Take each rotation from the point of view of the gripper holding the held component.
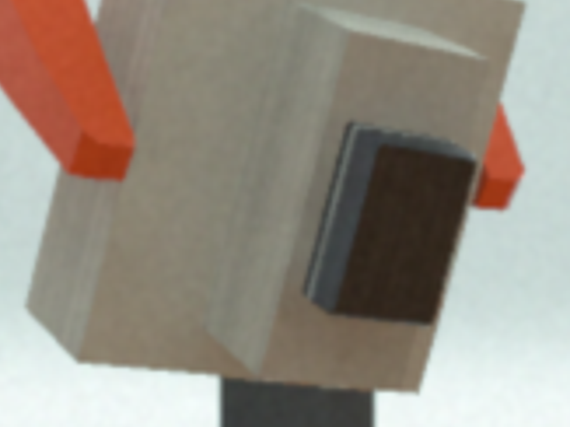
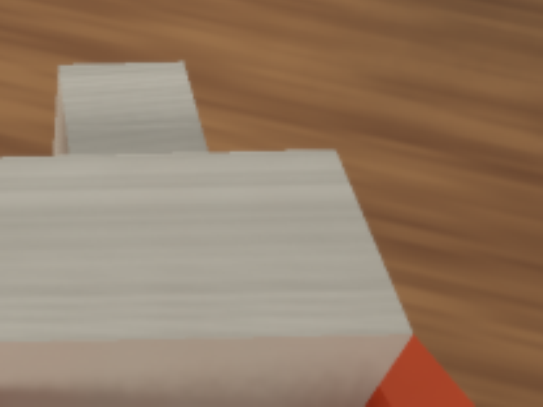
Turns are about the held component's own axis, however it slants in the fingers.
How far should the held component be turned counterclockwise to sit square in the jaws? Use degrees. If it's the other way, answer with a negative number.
-4
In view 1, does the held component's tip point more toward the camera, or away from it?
toward
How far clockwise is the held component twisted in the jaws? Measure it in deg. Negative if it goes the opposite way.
-4
